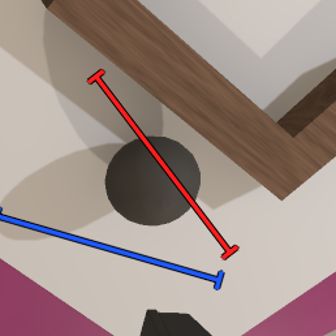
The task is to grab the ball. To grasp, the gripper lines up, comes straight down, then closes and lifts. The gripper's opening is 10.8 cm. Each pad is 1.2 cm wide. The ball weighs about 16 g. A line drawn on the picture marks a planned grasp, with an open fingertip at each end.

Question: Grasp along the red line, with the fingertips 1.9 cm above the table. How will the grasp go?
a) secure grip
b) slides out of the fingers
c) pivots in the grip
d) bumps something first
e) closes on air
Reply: a
